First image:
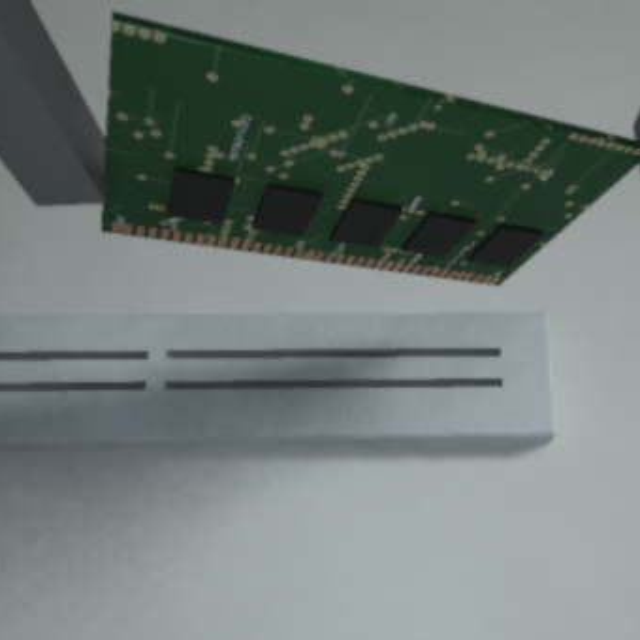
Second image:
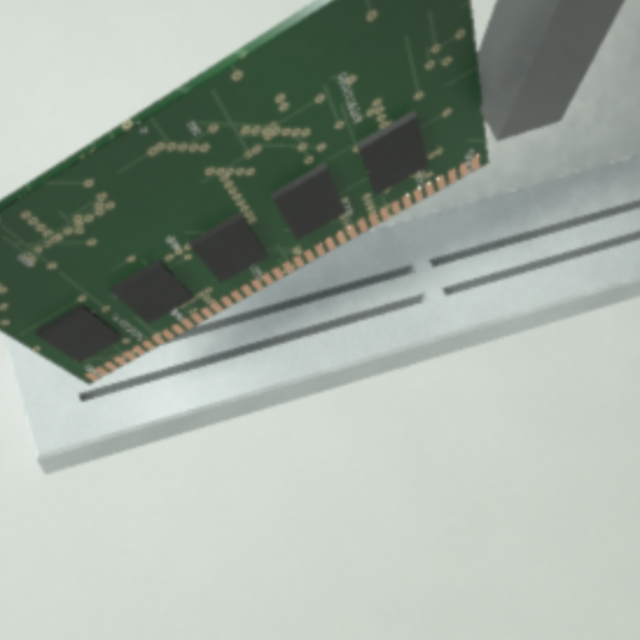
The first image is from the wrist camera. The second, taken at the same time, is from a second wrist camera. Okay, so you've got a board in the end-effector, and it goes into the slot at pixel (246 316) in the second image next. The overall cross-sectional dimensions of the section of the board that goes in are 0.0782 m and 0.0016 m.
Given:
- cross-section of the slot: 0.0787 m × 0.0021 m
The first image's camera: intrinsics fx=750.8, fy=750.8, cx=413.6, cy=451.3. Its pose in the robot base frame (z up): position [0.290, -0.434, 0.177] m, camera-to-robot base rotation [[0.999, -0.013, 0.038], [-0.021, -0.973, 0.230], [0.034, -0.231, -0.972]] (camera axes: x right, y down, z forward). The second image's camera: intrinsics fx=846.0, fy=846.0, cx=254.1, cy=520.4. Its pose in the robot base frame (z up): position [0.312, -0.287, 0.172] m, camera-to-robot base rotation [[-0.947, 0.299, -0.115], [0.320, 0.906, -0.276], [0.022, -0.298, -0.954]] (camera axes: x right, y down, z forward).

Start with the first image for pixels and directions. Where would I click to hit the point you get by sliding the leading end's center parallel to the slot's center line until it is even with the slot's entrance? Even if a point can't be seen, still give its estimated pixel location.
[333, 328]
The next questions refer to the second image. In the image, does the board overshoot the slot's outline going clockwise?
No.
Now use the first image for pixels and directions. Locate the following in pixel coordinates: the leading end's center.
[321, 258]
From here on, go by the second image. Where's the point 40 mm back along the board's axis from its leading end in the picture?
[184, 146]
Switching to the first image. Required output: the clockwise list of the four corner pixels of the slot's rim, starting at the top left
[169, 381], [496, 378], [497, 386], [168, 390]
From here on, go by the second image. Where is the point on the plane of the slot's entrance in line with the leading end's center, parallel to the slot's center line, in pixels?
[268, 370]
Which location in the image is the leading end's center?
[275, 277]
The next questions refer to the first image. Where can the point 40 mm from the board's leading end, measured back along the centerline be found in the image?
[399, 130]
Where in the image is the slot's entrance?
[334, 384]
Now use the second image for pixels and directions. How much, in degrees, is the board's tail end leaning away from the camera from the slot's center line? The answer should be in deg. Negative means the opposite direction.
-9
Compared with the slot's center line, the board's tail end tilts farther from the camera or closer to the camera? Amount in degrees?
Closer, 9°
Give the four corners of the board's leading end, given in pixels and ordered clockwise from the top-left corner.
[94, 373], [475, 161], [479, 169], [97, 381]
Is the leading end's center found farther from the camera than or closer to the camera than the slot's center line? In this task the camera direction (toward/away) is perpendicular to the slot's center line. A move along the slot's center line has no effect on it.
Closer
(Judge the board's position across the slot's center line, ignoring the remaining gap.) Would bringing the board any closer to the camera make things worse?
Yes
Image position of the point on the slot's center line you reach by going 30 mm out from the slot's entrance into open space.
[248, 229]
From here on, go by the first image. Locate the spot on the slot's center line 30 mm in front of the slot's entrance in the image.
[323, 334]
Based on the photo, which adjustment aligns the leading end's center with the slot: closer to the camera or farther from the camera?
Closer
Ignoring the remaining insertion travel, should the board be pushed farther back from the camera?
No.
